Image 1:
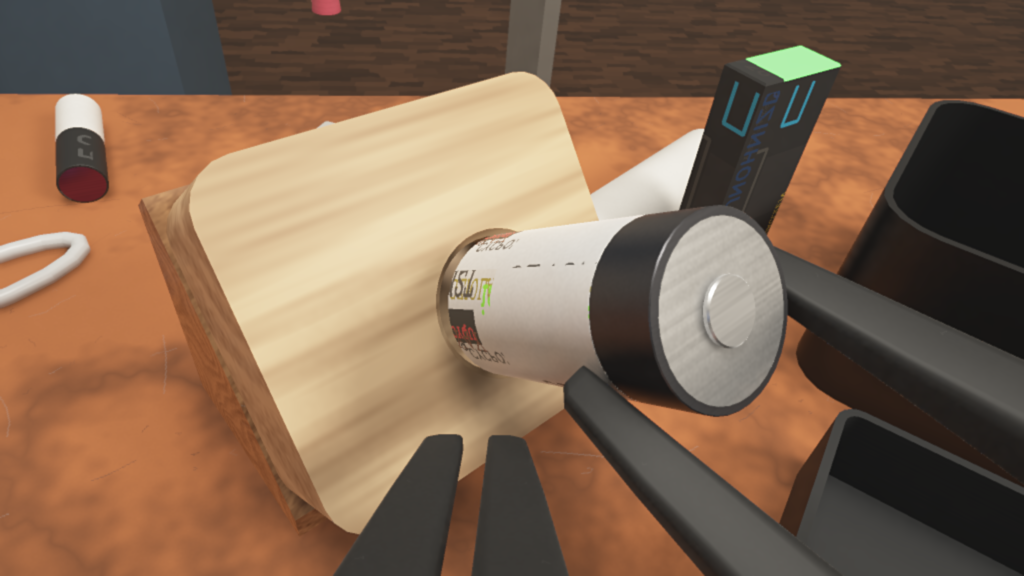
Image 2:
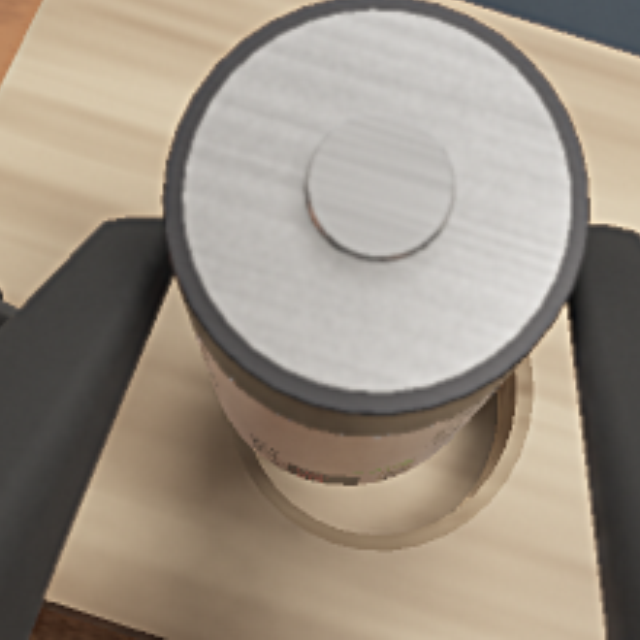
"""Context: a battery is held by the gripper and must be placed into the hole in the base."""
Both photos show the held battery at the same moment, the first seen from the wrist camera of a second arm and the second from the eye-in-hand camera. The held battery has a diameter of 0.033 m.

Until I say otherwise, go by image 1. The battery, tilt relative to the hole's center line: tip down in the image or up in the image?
Up

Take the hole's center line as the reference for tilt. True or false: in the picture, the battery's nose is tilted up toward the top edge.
True

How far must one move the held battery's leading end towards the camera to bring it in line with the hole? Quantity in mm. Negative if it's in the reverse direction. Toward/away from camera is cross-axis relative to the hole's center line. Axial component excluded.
-5.8
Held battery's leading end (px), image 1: (510, 304)
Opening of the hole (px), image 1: (503, 302)
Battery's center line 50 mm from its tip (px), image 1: (672, 309)
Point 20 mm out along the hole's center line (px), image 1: (551, 300)
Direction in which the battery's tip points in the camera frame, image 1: [-0.55, 0.00, 0.83]
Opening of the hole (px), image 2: (381, 381)
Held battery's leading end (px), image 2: (350, 333)
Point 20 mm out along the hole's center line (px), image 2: (398, 348)
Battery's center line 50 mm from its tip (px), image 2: (372, 224)
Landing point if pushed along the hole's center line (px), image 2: (343, 353)
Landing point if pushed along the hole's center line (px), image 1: (483, 305)
